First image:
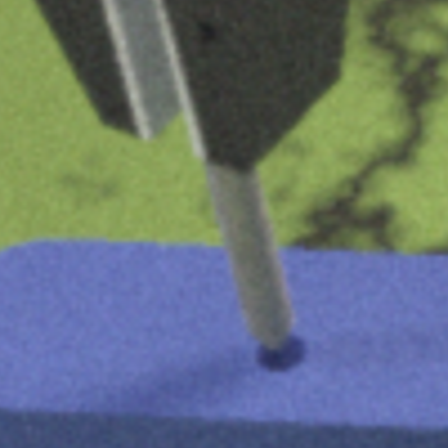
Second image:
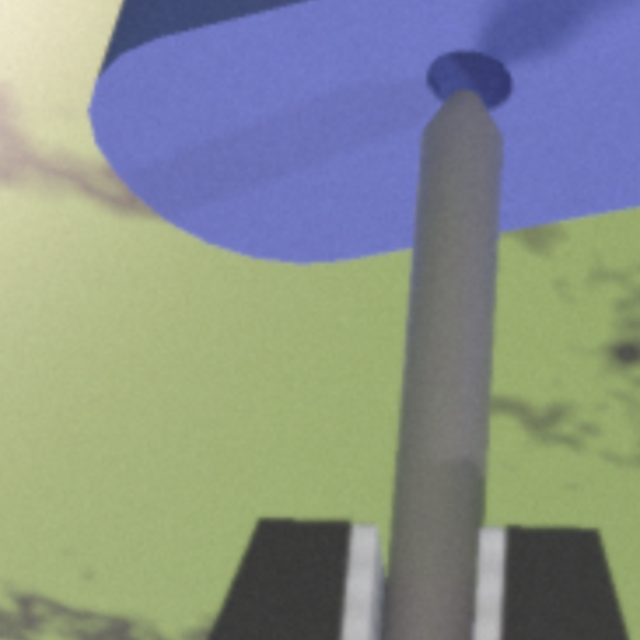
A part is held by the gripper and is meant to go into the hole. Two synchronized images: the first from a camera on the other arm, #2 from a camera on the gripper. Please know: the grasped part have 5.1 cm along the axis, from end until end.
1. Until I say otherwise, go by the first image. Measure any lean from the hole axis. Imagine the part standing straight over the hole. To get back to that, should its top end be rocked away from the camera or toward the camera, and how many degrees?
Toward the camera, 5.9 degrees.

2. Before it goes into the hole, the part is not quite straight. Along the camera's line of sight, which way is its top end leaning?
Away from the camera

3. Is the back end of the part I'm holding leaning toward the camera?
No.
